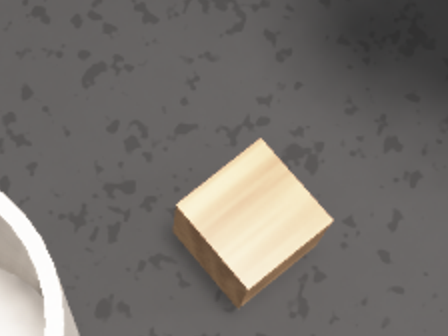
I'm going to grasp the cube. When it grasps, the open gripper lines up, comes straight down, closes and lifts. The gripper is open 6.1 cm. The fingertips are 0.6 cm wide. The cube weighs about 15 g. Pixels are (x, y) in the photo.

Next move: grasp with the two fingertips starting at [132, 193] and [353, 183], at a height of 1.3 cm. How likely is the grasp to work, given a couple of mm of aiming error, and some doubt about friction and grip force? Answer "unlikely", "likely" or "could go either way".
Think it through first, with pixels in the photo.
Way in: clear.
The fingers overlap it by 1.6 cm from their tips.
They meet a corner or a slope.
That's too steep for friction to hold.
Answer: unlikely
